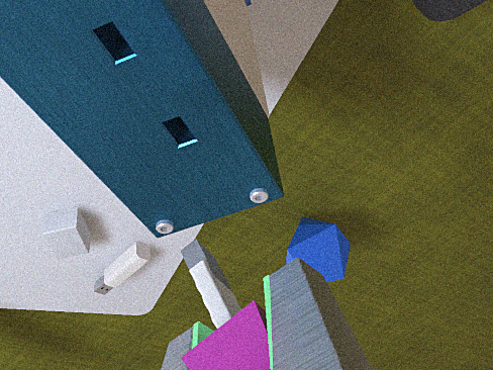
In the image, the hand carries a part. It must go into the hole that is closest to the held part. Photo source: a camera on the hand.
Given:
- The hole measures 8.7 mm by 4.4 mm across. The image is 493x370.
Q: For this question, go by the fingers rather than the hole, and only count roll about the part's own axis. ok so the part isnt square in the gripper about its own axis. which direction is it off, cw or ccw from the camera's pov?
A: cw

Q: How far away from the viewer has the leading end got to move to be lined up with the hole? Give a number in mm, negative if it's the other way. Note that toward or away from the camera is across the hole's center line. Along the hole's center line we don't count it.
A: -9.5

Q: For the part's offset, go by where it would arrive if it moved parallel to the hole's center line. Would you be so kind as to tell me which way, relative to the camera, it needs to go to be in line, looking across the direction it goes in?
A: Toward the camera

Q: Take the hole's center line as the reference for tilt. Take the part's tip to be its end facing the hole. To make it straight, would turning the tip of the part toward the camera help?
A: Yes

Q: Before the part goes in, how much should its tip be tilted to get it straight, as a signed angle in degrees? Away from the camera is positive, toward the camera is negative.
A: -9°

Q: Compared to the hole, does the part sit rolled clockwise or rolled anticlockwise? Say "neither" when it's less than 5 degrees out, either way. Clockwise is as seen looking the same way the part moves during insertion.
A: neither

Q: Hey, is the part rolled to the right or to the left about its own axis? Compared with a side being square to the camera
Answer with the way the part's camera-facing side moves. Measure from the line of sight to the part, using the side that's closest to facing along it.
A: left
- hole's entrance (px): [179, 132]
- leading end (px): [197, 252]
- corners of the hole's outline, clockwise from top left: [161, 123], [179, 117], [195, 140], [179, 146]
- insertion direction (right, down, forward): [-0.08, -0.62, 0.78]
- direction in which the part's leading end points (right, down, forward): [-0.41, -0.45, 0.79]
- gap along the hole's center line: 25.3 mm
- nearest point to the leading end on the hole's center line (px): [180, 227]
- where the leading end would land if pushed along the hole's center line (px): [193, 158]
